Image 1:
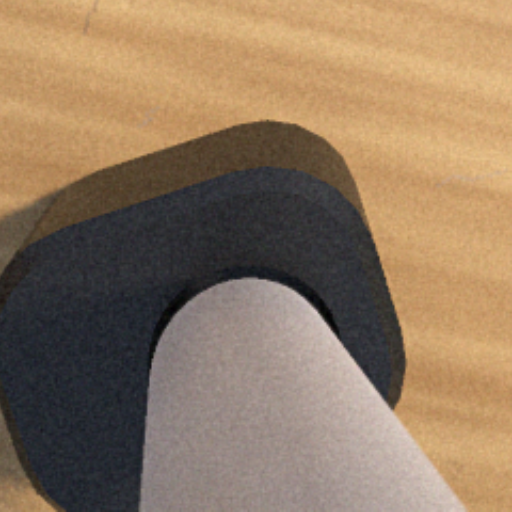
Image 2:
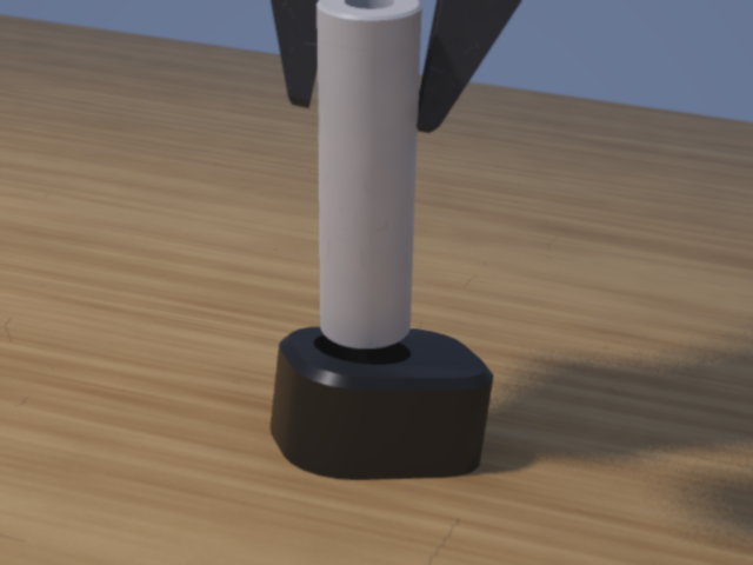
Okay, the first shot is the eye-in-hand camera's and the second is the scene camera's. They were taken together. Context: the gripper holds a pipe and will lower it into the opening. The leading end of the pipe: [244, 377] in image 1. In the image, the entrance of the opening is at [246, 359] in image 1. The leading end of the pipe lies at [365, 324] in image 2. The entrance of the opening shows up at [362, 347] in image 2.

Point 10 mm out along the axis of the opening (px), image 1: [243, 415]
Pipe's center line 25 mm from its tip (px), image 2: [366, 215]

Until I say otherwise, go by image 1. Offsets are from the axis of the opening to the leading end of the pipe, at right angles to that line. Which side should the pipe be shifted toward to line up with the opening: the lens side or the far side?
the far side

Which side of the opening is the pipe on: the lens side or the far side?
the lens side
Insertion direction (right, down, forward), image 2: [-0.12, 0.96, 0.26]
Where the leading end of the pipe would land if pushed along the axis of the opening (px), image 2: [362, 349]

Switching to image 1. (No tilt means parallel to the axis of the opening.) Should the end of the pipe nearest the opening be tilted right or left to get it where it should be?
right

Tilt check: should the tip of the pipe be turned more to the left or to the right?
right
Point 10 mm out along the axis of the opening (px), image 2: [368, 302]
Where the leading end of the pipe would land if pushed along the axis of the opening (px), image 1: [246, 348]

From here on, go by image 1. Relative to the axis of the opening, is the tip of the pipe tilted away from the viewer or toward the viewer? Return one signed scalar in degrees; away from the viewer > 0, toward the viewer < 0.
15

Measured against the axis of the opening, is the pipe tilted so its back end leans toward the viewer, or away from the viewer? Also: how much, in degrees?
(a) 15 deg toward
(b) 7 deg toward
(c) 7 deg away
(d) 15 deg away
a
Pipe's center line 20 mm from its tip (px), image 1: [266, 450]
